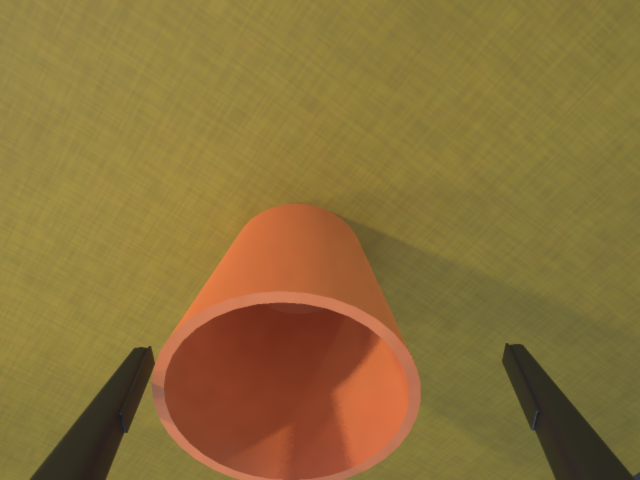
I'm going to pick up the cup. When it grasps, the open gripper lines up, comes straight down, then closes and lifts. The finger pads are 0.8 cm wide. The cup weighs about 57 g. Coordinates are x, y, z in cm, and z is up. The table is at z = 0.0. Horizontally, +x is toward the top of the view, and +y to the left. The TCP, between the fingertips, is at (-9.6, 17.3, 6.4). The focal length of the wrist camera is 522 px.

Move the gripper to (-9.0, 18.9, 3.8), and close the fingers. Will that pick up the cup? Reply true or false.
true

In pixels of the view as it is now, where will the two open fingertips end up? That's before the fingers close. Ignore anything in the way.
(126, 292) and (438, 289)

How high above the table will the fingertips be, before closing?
3.8 cm
